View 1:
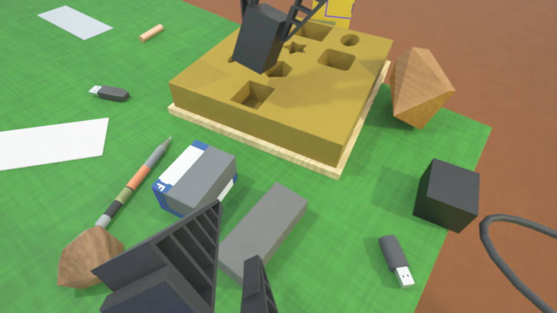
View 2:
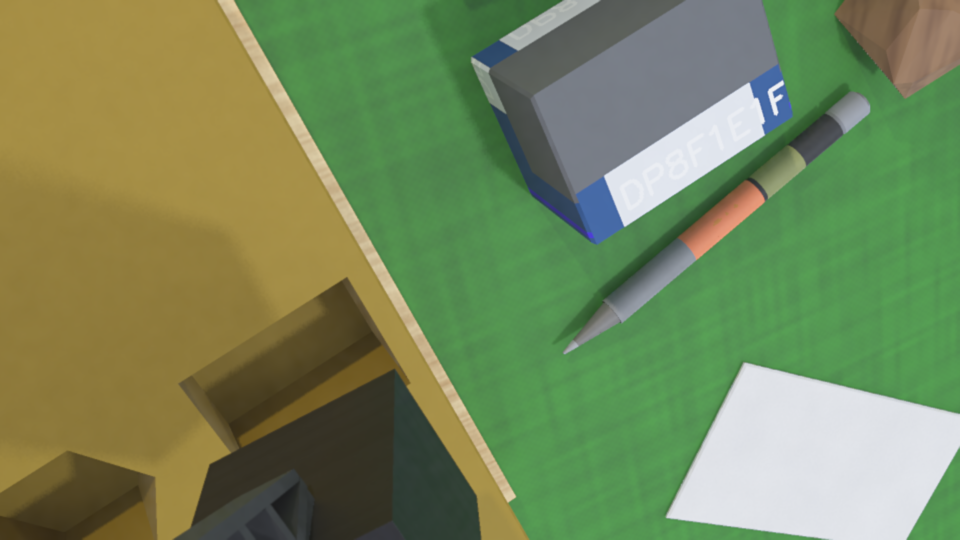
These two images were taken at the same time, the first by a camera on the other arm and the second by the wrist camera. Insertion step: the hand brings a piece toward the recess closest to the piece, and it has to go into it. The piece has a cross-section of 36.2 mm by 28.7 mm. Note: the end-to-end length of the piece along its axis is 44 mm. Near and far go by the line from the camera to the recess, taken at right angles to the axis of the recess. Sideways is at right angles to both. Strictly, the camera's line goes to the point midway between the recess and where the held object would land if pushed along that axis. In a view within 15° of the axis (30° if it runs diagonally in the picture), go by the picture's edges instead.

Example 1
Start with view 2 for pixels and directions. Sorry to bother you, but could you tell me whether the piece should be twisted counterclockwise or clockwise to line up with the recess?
Clockwise
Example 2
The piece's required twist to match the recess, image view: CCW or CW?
CW
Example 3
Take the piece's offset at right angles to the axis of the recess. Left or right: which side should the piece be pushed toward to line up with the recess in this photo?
right
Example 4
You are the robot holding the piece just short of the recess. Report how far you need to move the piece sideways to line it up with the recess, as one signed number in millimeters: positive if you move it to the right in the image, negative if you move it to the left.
+2 mm
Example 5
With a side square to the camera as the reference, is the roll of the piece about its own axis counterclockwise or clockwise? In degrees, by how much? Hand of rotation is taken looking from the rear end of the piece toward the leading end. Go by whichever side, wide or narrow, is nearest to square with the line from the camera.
35.2° counterclockwise
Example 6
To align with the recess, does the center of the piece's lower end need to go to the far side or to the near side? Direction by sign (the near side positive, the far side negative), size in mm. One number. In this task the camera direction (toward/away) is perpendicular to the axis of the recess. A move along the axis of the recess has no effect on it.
-1
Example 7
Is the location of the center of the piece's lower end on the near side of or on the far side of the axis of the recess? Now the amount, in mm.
1 mm to the near side
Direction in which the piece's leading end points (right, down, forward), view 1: [-0.35, 0.73, 0.58]
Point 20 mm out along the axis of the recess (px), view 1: [252, 76]
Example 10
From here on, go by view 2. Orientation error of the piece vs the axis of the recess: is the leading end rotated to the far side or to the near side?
Far side
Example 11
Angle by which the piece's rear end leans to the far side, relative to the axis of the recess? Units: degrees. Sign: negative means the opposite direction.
-12.0
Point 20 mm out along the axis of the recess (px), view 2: [330, 436]
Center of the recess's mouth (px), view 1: [253, 94]
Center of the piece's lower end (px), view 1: [254, 62]
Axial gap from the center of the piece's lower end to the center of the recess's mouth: 35 mm
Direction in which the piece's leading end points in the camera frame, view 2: [-0.06, -0.37, 0.93]
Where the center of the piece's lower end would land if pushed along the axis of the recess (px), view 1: [255, 93]
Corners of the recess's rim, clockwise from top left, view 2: [177, 383], [347, 276], [410, 383], [255, 485]
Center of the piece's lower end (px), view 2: [345, 480]
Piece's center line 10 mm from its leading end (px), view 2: [342, 513]
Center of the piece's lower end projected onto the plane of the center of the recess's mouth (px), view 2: [290, 382]
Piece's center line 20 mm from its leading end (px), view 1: [261, 40]
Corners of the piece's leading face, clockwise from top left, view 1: [231, 59], [249, 50], [275, 64], [260, 74]
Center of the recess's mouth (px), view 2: [300, 383]
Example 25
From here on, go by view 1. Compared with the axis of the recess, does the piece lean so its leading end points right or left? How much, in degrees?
19.4° left
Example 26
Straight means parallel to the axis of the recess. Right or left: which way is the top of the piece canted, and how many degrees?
Right, 19.4 degrees
